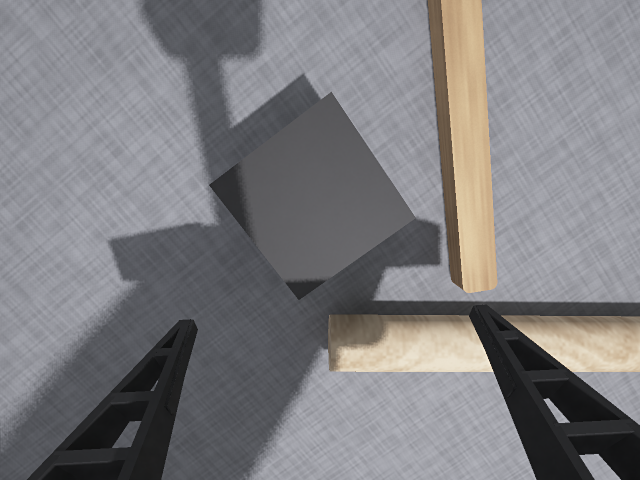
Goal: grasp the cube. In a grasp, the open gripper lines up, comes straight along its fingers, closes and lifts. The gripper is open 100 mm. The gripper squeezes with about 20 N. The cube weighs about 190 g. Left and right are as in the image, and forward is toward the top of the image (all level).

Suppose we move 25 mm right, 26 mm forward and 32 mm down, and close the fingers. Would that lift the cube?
No.

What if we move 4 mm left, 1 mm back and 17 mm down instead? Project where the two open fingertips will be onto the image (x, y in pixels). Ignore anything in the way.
(202, 307) and (442, 295)

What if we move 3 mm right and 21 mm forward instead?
(201, 267) and (485, 254)

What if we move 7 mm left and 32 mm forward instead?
(169, 237) and (458, 224)

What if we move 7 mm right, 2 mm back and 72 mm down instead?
(252, 273) and (424, 265)

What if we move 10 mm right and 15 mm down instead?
(233, 307) and (476, 295)

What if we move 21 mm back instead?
(199, 377) and (466, 363)

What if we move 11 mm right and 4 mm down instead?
(230, 319) and (494, 306)
